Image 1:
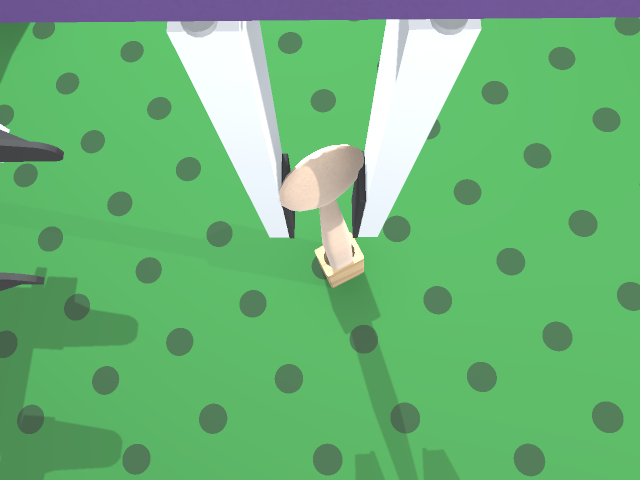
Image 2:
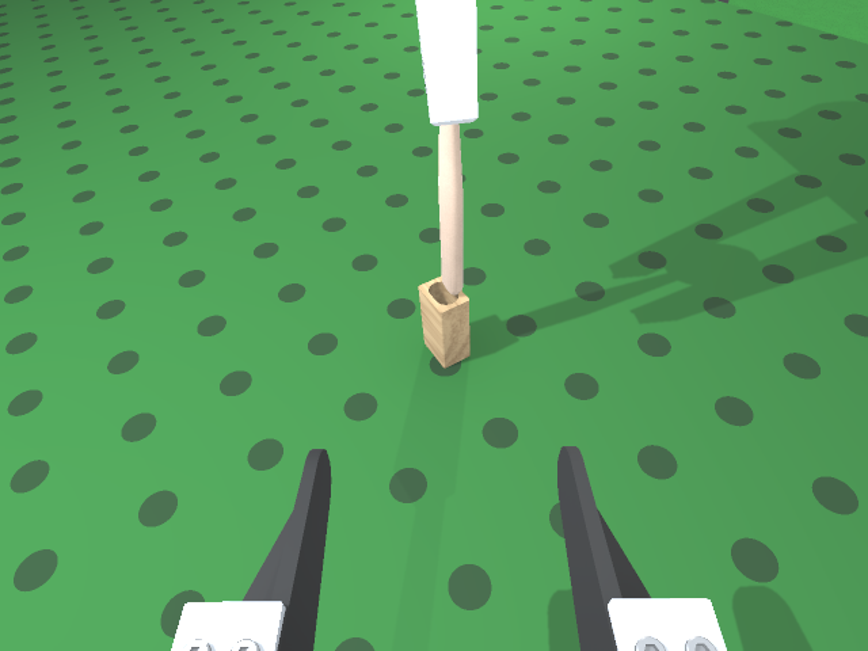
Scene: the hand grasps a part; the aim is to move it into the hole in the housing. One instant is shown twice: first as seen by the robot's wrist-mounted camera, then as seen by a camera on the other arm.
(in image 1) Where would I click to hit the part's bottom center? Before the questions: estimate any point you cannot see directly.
(341, 262)
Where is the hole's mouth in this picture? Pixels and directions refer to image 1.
(339, 254)
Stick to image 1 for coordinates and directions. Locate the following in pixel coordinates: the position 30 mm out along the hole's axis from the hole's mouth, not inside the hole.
(336, 241)
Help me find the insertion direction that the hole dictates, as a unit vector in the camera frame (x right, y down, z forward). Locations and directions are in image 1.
[0.08, 0.23, 0.97]
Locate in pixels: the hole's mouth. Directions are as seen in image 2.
(443, 293)
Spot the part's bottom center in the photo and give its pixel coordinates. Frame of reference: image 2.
(452, 290)
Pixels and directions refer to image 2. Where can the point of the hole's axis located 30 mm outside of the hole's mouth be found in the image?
(440, 244)
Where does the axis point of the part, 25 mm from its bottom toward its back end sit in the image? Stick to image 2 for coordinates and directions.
(451, 250)
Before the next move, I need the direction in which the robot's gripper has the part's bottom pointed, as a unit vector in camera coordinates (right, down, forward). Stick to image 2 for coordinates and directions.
[0.04, 0.68, 0.73]
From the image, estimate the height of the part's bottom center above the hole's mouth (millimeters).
0.2
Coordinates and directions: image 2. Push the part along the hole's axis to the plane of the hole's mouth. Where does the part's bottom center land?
(452, 290)
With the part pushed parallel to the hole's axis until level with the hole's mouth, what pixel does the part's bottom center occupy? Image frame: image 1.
(341, 262)
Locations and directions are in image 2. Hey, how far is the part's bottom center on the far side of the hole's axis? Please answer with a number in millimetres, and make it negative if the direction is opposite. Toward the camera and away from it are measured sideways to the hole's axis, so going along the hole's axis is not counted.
1.5
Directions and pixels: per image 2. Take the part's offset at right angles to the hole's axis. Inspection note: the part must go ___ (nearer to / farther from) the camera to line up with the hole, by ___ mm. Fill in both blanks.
Nearer to, 1.5 mm
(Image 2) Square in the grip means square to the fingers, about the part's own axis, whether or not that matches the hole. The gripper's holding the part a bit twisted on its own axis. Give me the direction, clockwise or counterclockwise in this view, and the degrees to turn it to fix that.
Clockwise, 27°
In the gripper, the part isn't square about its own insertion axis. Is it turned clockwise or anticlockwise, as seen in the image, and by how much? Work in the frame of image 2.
anticlockwise, 27°
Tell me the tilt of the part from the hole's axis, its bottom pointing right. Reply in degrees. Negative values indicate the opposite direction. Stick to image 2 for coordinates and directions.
-1
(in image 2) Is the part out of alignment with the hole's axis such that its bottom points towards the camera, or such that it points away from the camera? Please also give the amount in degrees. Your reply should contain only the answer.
0°
